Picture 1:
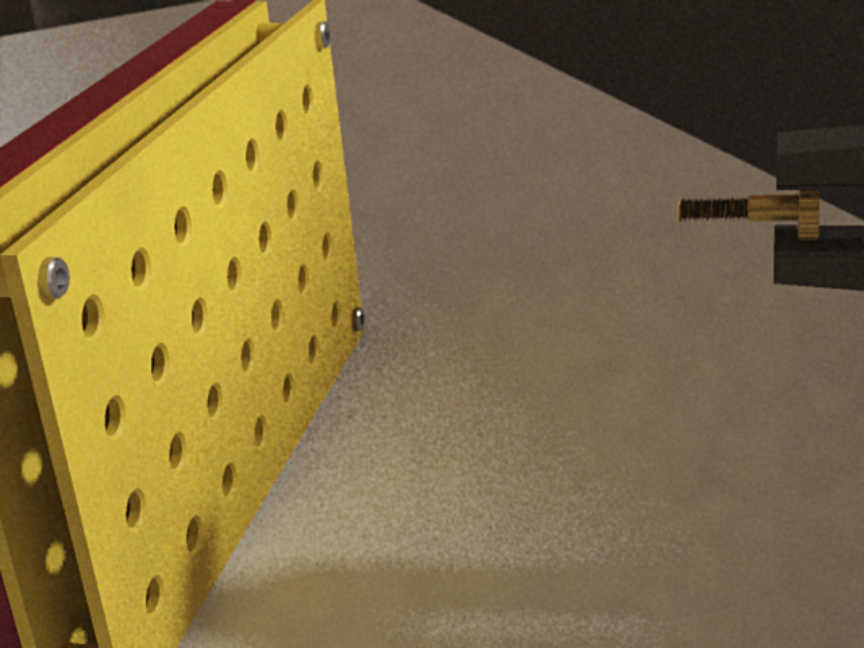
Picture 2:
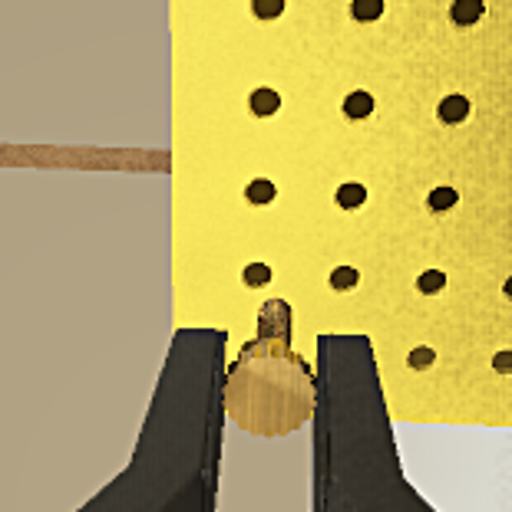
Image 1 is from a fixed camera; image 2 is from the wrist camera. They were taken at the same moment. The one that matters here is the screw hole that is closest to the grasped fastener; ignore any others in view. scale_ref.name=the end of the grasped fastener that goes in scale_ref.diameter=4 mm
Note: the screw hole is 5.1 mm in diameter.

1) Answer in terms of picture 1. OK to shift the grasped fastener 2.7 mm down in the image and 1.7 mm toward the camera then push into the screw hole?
No. That move goes the wrong way. Move the grasped fastener 2.7 mm up in the image and 1.7 mm toward the camera. Then slide it straight in.
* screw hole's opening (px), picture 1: [220, 189]
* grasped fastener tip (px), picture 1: [678, 209]
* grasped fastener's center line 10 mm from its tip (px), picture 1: [747, 208]
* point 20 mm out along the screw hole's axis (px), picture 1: [339, 189]
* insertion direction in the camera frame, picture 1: [-0.97, -0.03, 0.24]
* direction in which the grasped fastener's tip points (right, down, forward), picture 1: [-0.98, 0.00, 0.22]
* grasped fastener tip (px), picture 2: [275, 312]
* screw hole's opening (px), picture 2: [265, 104]
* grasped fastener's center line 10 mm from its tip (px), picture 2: [272, 352]
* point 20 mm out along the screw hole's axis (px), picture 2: [261, 149]
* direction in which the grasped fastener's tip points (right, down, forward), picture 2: [0.07, -0.57, 0.82]
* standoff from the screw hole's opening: 72.2 mm
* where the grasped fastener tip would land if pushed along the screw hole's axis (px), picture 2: [285, 101]
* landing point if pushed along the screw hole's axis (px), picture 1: [224, 206]
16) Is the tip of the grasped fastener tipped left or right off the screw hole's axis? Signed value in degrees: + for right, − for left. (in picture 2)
0.8
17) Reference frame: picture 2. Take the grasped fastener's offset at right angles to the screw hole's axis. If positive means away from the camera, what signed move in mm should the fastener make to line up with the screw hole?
+0.6 mm
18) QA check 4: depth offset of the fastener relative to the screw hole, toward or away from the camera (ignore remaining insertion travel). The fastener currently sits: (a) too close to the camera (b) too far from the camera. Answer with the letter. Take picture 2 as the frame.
a
